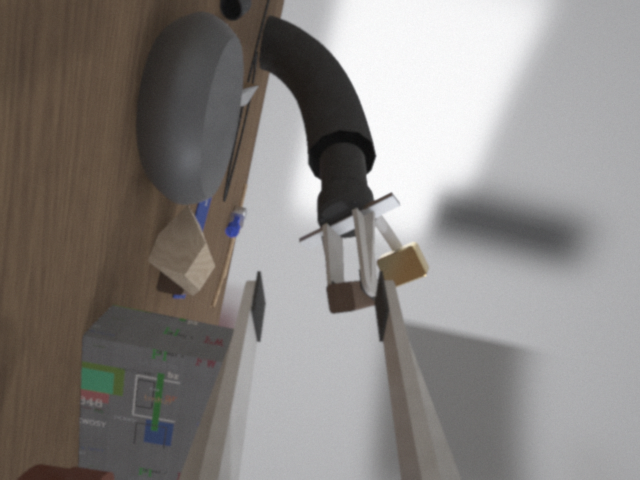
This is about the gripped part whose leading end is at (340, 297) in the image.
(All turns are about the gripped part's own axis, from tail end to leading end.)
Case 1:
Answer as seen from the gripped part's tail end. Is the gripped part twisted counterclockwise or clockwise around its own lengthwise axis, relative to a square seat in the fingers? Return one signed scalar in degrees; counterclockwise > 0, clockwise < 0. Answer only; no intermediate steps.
11.6
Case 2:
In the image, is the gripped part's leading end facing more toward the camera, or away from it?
Toward
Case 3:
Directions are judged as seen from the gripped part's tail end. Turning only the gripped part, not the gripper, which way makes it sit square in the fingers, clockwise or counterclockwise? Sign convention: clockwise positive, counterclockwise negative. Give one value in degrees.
11.6
